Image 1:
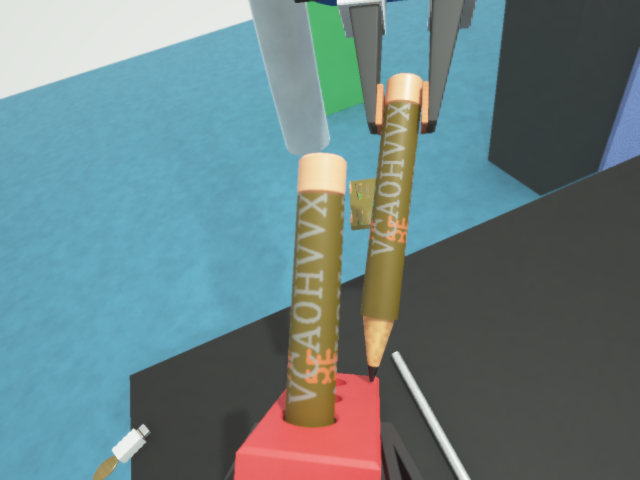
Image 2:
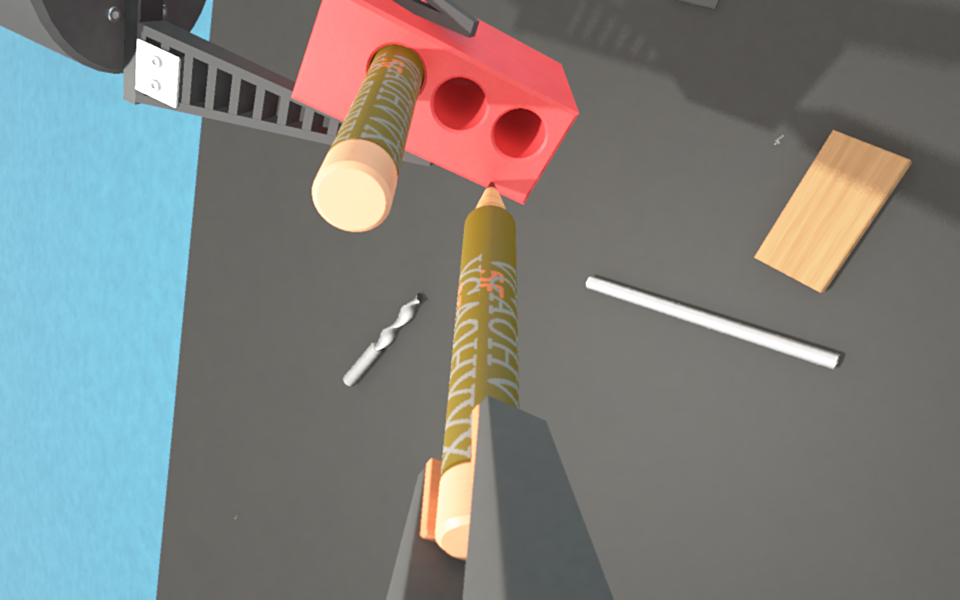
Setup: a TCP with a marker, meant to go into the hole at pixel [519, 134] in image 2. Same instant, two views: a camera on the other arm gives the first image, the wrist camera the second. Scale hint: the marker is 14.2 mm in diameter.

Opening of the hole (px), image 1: (326,379)
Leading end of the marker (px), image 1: (371,381)
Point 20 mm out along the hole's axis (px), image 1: (329,326)
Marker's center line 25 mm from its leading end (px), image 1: (379,314)
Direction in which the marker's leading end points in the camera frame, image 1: [-0.12, 0.99, -0.06]
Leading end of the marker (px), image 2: (491,183)
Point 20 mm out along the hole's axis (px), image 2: (523,163)
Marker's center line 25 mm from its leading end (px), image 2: (490,228)
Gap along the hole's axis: 1 mm
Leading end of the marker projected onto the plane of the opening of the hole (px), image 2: (491,181)
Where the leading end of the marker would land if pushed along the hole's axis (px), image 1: (371,384)
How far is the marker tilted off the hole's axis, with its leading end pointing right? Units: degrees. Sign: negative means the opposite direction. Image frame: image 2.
2
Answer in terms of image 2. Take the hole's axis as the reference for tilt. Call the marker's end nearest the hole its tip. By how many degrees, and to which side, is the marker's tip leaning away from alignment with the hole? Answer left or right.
2 degrees, right
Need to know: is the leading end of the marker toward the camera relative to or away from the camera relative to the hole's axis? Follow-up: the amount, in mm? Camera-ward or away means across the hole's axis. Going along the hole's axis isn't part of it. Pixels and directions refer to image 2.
14 mm away
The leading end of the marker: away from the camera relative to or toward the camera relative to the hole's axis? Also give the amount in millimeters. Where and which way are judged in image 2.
14 mm away
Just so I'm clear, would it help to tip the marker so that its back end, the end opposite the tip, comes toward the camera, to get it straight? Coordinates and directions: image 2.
Yes
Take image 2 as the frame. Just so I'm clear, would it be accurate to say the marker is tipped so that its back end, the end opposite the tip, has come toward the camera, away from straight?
No
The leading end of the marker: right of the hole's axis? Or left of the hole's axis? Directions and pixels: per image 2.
Left
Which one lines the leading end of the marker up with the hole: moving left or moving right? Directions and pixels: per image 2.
Right
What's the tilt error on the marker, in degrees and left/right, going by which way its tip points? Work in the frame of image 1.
4° left
